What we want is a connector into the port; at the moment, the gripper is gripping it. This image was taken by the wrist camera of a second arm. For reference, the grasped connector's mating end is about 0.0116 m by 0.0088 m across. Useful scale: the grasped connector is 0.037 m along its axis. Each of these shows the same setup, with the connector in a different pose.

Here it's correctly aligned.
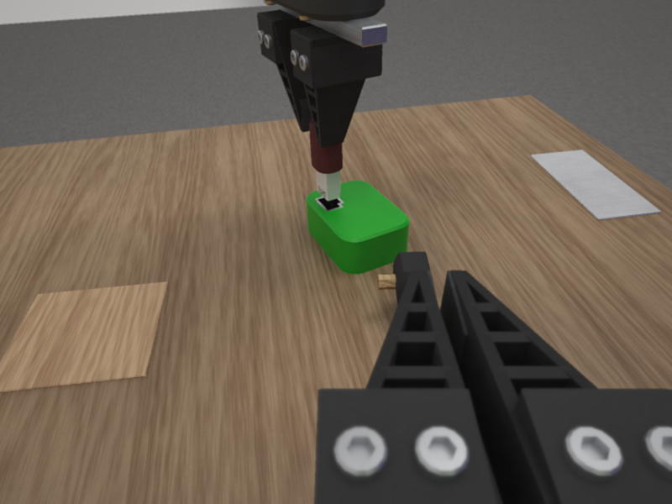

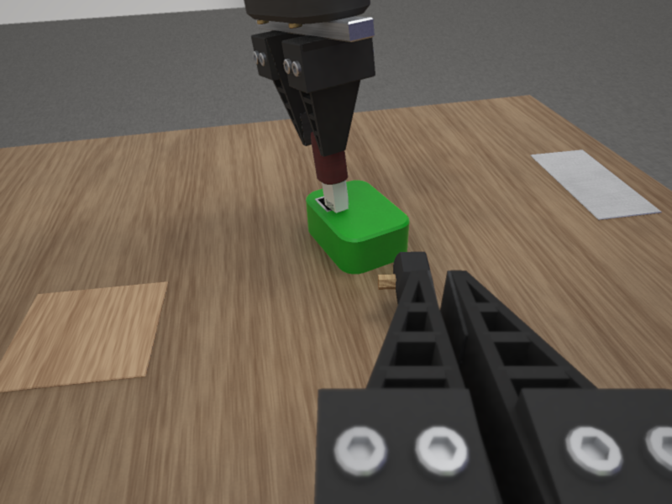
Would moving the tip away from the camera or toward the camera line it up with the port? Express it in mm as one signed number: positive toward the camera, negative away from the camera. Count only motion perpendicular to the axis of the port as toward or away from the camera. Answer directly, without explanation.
-5.7
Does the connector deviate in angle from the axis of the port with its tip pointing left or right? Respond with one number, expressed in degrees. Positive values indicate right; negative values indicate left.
+6
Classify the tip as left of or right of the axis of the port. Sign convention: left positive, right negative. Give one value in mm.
-3.8

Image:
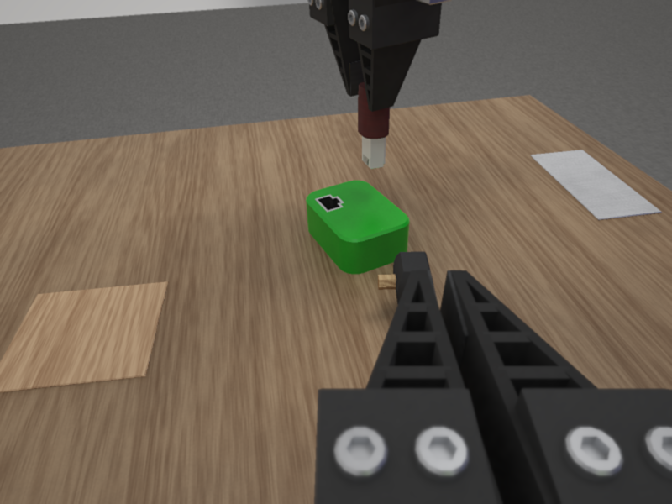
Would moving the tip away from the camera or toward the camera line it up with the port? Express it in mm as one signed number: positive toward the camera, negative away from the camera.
+6.7
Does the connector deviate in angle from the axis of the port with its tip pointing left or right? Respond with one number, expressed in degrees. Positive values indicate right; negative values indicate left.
-1
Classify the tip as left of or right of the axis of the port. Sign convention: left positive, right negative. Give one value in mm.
-21.5

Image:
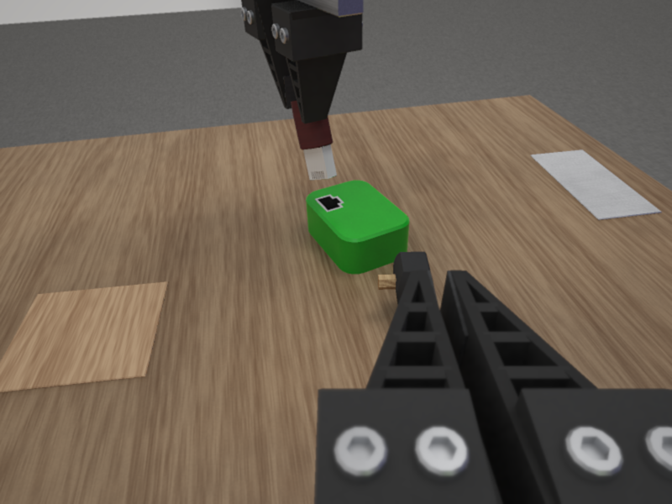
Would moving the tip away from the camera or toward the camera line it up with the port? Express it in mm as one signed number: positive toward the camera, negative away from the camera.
-0.5
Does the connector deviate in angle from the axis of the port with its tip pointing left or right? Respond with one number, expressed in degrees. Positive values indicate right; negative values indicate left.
+9
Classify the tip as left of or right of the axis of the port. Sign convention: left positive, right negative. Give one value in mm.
+2.1

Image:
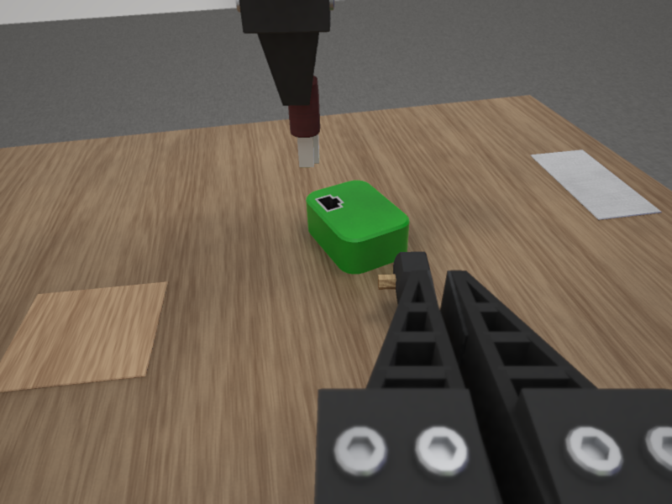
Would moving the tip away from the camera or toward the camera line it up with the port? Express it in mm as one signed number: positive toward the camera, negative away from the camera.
-4.1
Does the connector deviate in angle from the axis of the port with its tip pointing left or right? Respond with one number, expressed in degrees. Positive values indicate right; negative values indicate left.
-1
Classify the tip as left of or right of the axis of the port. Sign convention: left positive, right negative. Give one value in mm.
+9.0

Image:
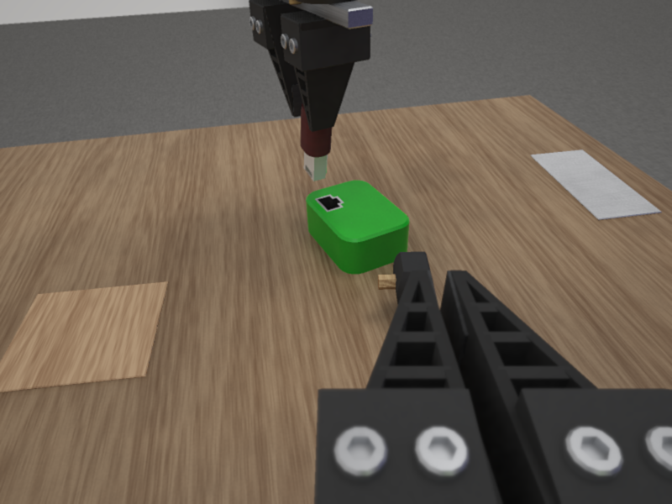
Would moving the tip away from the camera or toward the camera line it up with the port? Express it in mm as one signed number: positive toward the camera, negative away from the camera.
+14.2
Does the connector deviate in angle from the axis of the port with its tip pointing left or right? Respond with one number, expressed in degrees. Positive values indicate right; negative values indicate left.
-5
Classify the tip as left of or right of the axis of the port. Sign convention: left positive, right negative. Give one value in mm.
+6.3

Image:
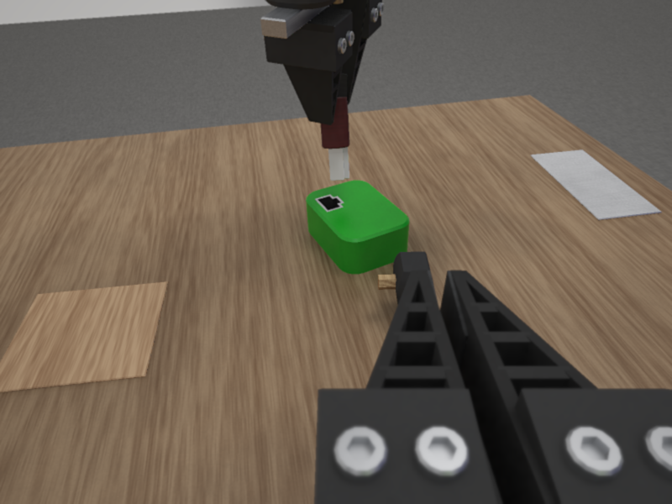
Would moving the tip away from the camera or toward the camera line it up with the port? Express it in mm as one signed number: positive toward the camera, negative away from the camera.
+2.3
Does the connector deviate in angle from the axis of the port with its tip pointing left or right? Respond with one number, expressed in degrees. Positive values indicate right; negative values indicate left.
+1
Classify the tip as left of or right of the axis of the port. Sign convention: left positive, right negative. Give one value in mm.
-4.9

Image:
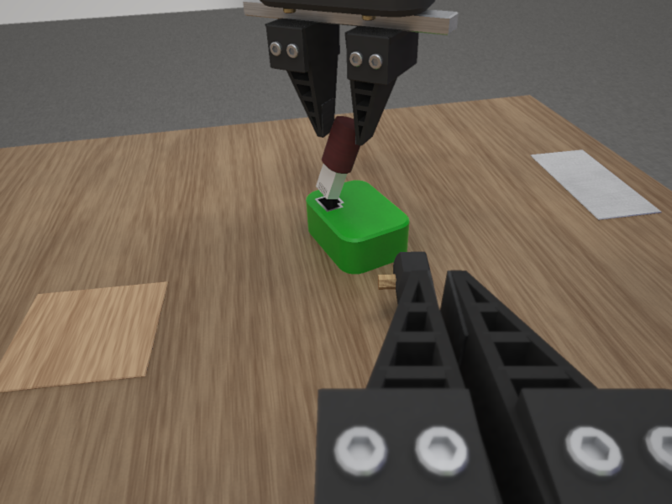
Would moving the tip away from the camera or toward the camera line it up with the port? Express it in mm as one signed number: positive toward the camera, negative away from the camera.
+1.5
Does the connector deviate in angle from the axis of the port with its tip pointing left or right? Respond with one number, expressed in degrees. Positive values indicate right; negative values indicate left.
-19
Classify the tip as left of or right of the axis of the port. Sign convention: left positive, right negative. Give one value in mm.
+0.7
